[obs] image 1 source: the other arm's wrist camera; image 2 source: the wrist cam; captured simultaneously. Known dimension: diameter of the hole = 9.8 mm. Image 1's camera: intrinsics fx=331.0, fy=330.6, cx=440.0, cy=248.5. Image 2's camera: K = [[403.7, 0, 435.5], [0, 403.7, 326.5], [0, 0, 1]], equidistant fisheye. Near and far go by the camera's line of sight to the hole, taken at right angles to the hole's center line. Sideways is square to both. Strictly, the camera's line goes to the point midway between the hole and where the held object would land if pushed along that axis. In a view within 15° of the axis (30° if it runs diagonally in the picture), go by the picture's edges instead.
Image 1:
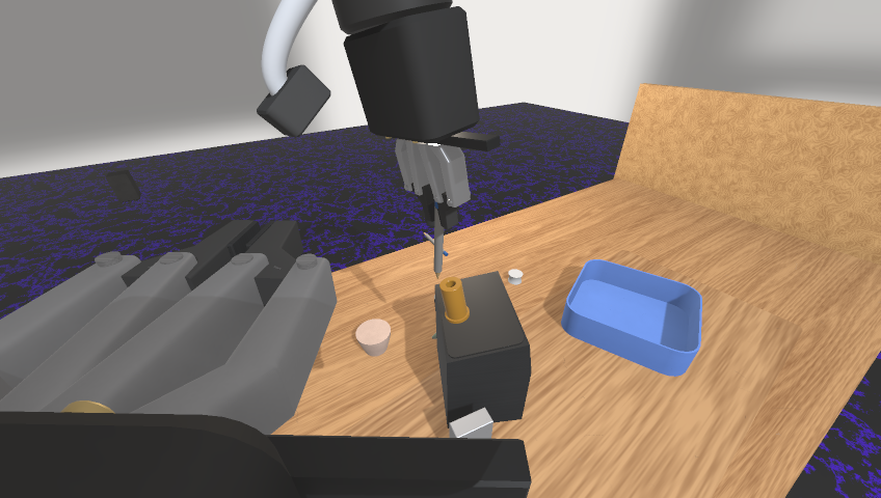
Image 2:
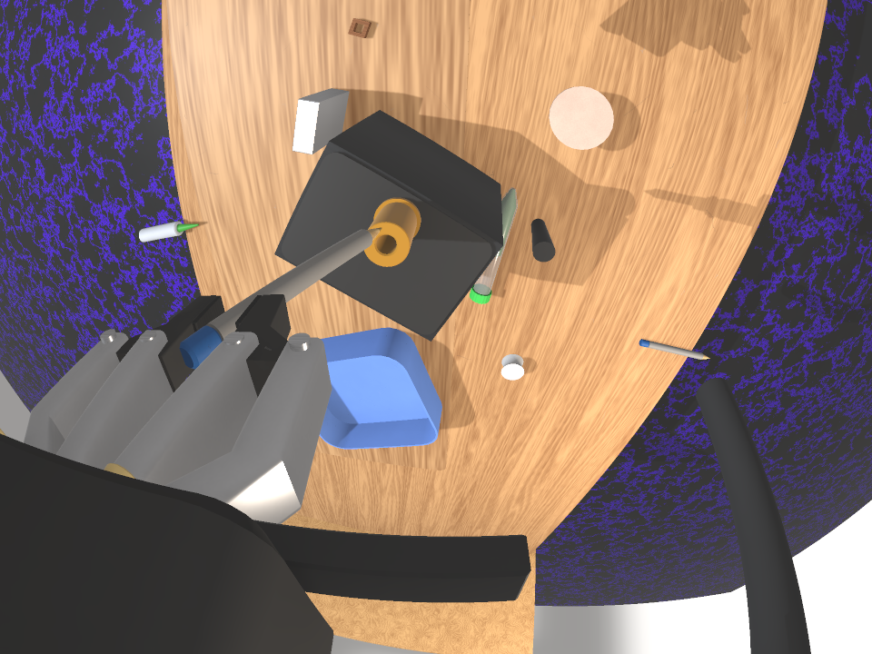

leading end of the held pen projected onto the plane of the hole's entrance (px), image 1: [440, 290]
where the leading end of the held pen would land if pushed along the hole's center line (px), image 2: [386, 219]
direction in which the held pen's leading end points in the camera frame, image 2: [0.36, -0.48, 0.80]
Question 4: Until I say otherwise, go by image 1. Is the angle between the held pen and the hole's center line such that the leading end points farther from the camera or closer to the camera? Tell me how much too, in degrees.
farther, 16°
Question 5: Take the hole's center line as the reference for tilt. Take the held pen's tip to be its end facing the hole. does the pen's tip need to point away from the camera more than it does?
no
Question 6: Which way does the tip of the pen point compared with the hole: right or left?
Left
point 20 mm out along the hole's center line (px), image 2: [379, 260]
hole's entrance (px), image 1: [450, 283]
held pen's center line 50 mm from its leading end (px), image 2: [309, 272]
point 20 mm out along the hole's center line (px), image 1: [446, 268]
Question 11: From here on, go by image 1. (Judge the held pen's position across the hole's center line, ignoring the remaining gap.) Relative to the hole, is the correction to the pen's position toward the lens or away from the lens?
Away from the lens
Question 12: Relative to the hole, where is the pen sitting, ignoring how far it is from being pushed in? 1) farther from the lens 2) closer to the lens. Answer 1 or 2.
2
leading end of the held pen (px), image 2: [381, 228]
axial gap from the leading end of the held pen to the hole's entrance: 14.6 mm
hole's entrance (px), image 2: [386, 245]
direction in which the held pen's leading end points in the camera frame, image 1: [-0.03, 0.66, 0.75]
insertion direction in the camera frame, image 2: [0.04, -0.51, 0.86]
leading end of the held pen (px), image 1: [437, 278]
